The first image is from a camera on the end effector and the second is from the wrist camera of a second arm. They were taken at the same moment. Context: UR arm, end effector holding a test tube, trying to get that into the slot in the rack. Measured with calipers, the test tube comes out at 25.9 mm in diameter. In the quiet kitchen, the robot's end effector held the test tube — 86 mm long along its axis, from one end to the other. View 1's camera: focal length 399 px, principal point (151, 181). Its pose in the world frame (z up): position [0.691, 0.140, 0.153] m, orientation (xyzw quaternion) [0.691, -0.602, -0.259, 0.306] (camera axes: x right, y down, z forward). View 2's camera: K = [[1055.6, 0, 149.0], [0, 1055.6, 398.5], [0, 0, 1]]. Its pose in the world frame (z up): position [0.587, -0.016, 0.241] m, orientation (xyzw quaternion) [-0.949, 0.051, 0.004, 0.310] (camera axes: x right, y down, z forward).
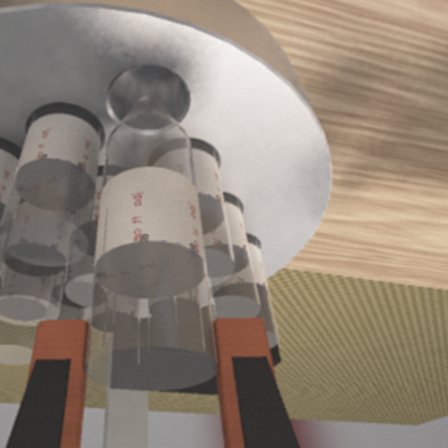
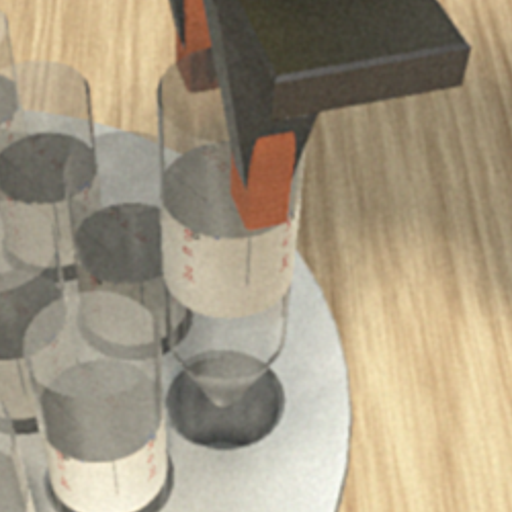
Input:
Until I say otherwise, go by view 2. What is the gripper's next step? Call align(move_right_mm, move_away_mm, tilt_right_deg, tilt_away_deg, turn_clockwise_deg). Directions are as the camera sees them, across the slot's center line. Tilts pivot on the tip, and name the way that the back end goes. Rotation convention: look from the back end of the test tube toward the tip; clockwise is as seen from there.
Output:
align(-0.2, -0.1, 0, 0, 0)
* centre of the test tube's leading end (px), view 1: (148, 103)
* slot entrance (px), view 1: (148, 102)
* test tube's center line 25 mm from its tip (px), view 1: (148, 154)
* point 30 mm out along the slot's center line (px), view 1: (148, 164)
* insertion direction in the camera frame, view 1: [-0.01, -0.73, 0.68]
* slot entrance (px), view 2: (222, 398)
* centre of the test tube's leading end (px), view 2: (223, 395)
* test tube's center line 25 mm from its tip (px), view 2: (225, 326)
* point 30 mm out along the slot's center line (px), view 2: (225, 315)
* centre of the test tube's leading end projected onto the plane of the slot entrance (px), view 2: (223, 398)
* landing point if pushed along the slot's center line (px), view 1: (148, 101)
